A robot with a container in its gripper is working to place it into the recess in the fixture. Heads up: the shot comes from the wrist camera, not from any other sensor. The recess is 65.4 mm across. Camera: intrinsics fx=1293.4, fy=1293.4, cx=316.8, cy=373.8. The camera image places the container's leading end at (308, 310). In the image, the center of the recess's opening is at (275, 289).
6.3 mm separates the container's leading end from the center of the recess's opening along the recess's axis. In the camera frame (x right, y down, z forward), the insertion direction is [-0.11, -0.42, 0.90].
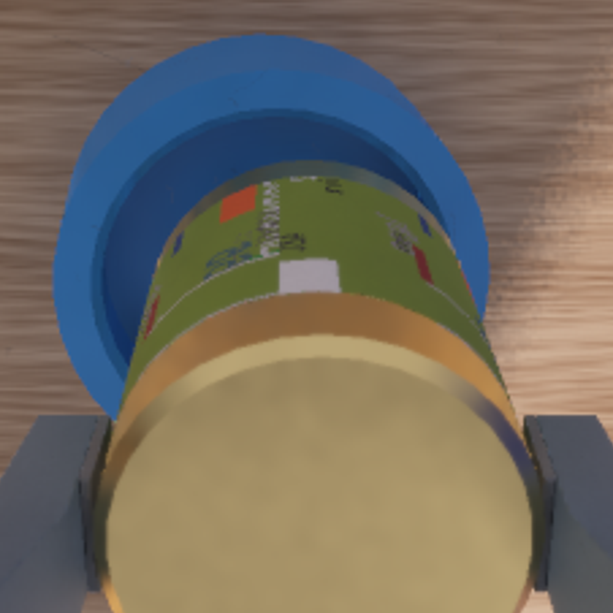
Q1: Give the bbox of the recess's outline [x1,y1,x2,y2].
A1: [101, 120, 443, 441]
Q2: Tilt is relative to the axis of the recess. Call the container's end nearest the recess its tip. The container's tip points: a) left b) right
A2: b
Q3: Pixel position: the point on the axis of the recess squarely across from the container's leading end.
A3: (277, 301)
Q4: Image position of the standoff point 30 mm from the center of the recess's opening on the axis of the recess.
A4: (288, 352)
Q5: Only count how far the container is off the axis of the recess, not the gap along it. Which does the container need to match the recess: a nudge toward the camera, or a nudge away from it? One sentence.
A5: It needs a nudge toward the camera.
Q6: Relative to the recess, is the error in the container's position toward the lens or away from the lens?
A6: Away from the lens
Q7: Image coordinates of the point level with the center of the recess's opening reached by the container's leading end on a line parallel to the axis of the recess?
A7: (305, 298)
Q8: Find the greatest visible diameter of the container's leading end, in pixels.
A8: 292 px
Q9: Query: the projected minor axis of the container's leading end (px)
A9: 270 px
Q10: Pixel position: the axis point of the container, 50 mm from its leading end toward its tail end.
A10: (314, 433)
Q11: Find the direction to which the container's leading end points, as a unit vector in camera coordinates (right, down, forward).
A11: [-0.02, -0.42, 0.91]
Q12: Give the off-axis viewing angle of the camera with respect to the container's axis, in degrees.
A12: 22°
